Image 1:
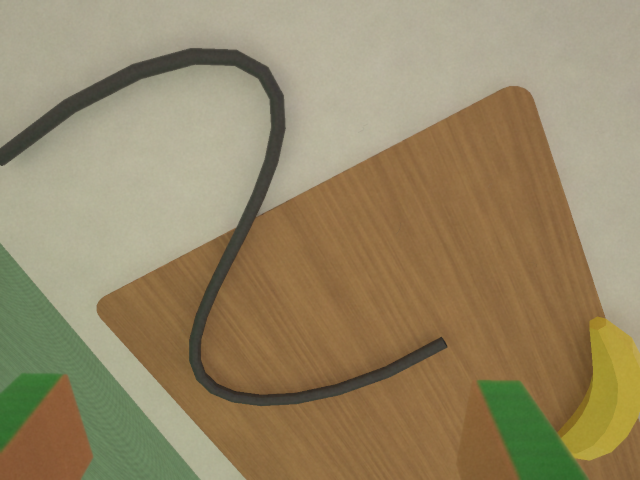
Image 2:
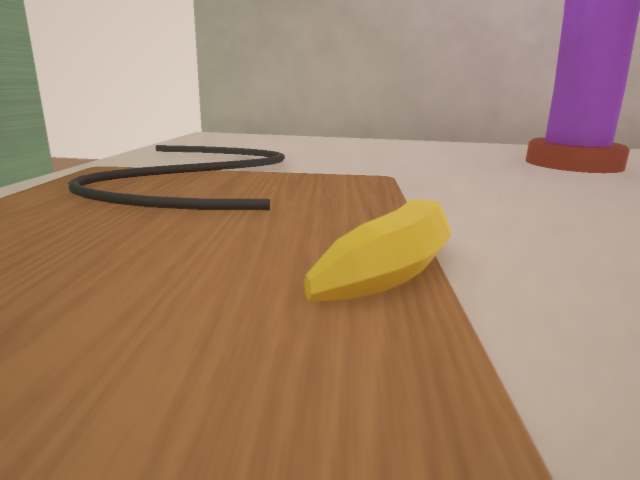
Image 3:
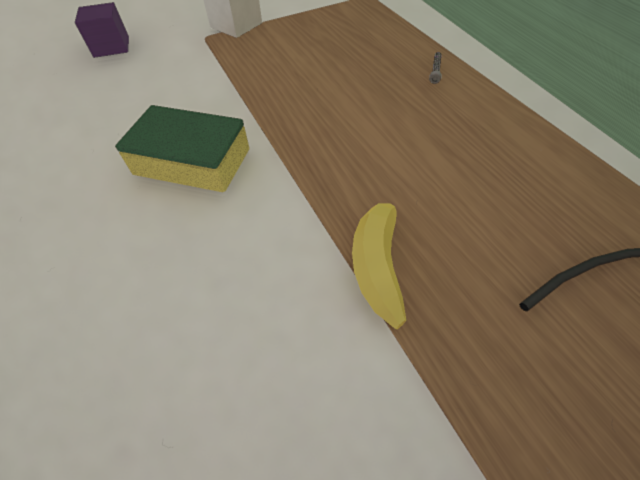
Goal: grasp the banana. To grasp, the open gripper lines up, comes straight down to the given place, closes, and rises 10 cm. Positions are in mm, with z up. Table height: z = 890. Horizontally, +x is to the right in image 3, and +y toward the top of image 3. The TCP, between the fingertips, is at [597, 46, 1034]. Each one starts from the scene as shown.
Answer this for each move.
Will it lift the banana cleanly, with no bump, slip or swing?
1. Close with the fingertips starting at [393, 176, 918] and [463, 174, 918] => No.
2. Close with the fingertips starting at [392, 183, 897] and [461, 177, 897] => Yes.
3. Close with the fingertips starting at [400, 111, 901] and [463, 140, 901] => No.
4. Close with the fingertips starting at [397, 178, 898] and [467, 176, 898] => Yes.
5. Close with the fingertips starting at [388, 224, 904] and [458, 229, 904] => No.
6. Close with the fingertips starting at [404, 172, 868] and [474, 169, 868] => No.
